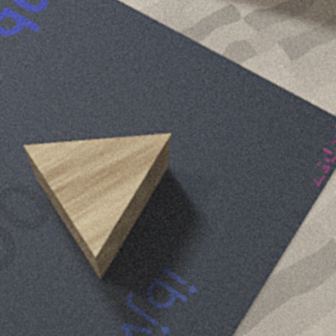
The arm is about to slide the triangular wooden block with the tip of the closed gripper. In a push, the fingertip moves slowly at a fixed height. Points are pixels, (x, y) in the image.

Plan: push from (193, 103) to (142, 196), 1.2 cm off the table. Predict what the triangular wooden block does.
It slides, and turns clockwise by about 45° (seen from above).
